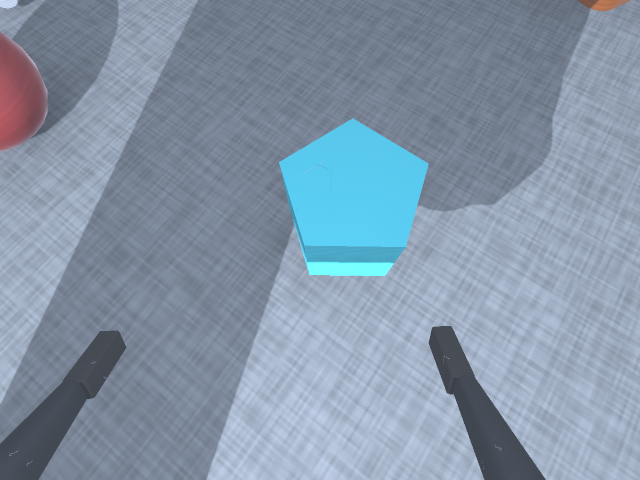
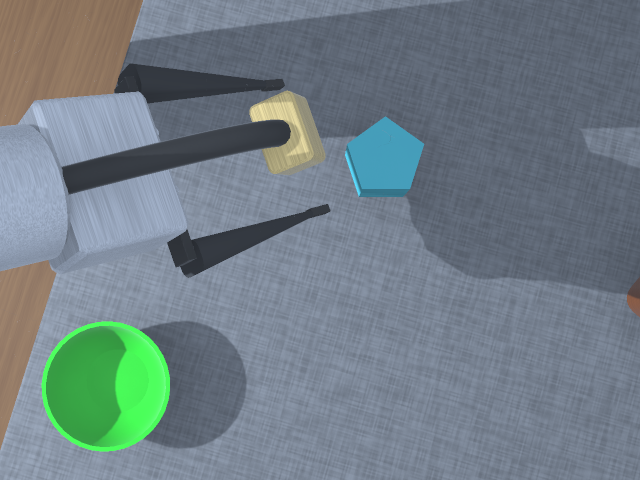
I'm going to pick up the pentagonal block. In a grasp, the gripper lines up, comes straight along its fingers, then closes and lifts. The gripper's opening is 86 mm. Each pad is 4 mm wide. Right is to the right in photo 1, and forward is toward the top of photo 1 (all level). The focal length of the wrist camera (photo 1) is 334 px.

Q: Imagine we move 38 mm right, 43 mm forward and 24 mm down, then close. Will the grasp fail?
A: No

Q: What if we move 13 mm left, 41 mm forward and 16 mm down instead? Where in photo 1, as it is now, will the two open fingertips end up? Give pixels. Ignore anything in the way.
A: (135, 226) and (369, 222)

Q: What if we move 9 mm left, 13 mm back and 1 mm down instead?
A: (85, 387) and (400, 383)

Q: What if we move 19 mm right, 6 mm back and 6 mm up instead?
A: (178, 362) and (514, 358)

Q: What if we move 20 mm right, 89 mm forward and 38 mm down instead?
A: (247, 148) and (428, 145)
